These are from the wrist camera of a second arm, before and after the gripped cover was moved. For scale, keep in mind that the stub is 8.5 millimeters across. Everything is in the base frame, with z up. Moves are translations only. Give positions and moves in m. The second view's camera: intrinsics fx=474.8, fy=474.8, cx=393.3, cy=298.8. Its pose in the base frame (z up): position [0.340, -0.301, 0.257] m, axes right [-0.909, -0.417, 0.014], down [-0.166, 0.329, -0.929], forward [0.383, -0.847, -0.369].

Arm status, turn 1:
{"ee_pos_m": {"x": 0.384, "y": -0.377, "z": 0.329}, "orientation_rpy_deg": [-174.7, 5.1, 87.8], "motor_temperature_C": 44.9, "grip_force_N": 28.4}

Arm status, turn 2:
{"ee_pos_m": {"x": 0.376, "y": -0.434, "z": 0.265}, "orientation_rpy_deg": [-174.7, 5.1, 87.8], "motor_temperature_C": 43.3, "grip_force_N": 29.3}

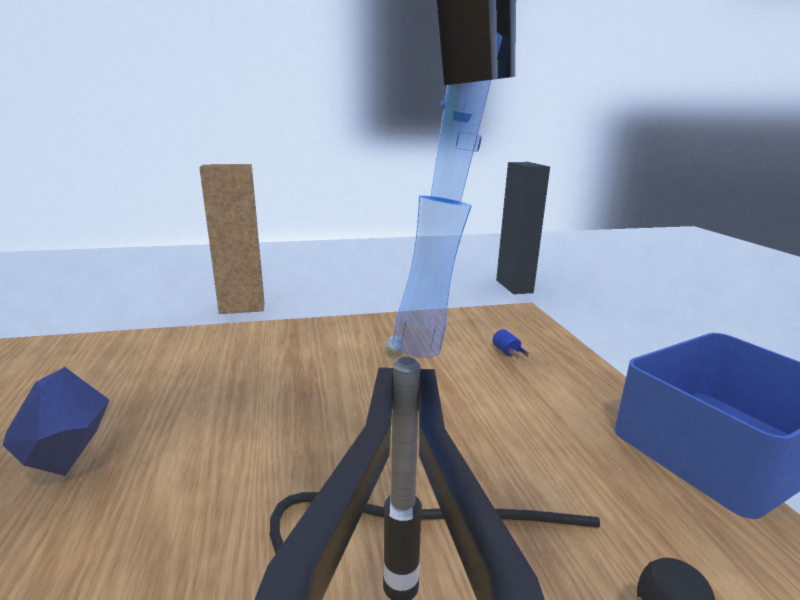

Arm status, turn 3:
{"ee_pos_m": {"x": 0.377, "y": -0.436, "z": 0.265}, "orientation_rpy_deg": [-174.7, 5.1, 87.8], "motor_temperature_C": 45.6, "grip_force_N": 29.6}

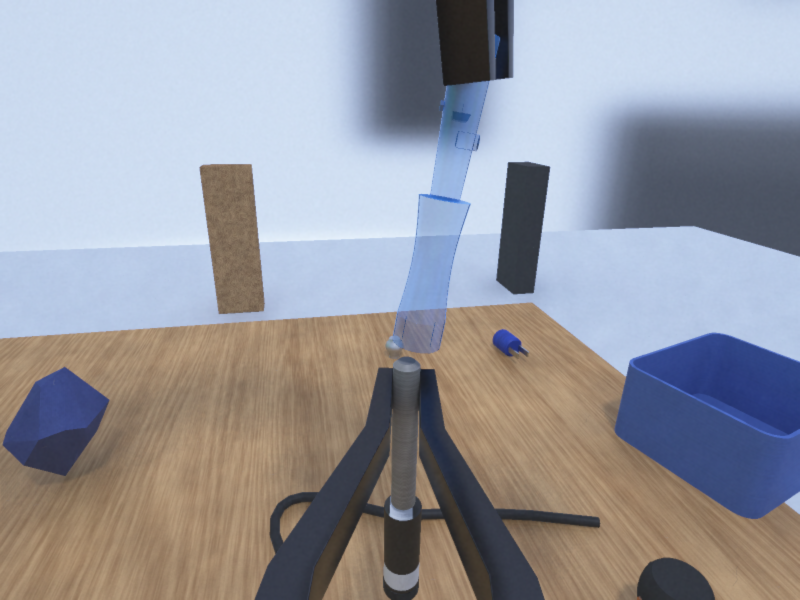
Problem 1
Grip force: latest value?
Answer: 29.6 N
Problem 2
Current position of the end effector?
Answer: {"x": 0.377, "y": -0.436, "z": 0.265}
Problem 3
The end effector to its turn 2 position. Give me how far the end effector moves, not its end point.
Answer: {"x": -0.001, "y": 0.002, "z": 0.000}
